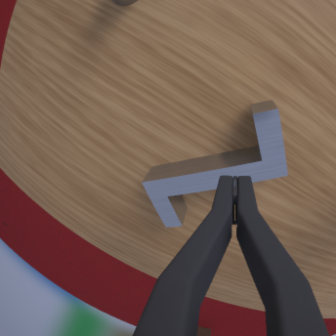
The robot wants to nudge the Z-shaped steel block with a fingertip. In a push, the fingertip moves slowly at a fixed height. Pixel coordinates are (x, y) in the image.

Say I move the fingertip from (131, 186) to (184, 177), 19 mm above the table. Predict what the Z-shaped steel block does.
It slides along with almost no turn.
